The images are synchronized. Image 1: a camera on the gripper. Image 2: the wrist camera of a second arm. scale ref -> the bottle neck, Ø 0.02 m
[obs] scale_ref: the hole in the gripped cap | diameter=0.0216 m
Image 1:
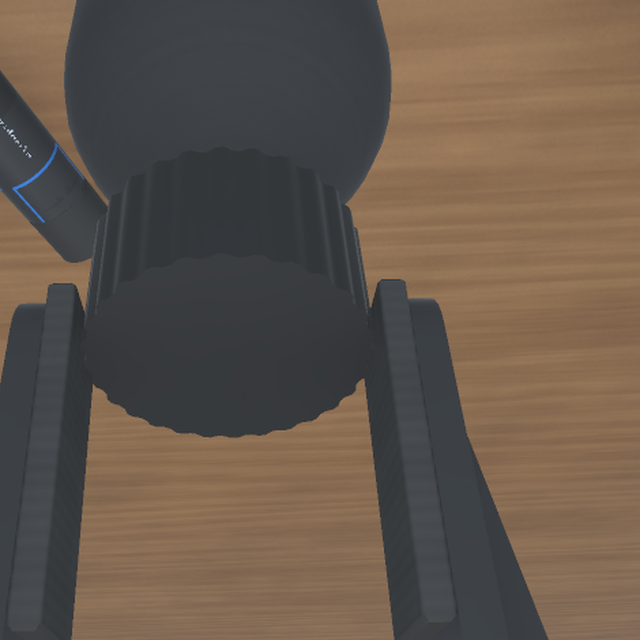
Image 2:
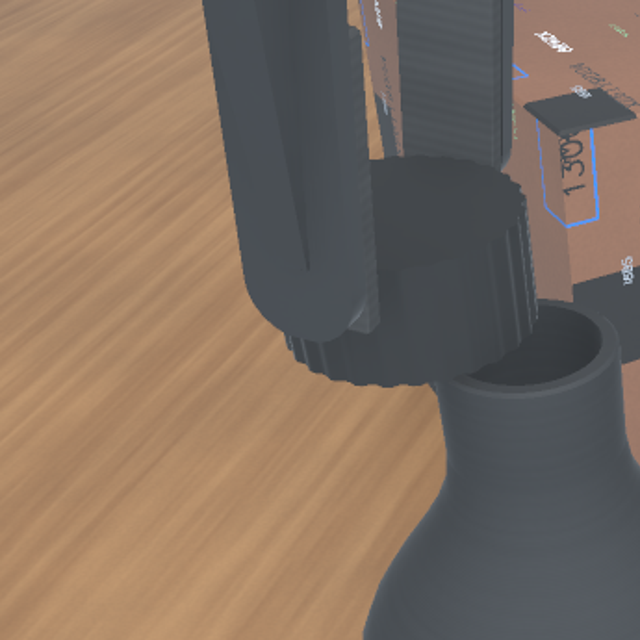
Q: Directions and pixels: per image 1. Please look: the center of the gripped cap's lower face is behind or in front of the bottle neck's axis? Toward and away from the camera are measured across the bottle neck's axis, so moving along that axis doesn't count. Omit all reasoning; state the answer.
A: in front
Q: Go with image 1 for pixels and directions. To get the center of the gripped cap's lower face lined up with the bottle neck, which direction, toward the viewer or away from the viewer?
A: away
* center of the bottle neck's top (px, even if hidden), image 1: (233, 329)
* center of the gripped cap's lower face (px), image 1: (227, 258)
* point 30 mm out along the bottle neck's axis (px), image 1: (238, 573)
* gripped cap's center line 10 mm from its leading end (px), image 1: (228, 334)
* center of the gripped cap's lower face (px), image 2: (413, 319)
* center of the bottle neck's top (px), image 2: (525, 343)
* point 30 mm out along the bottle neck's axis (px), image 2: (494, 73)
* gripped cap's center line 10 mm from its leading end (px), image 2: (399, 236)
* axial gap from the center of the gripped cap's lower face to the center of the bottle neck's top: 1.4 mm
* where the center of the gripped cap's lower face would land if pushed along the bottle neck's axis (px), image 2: (415, 330)
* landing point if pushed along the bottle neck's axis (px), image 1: (227, 249)
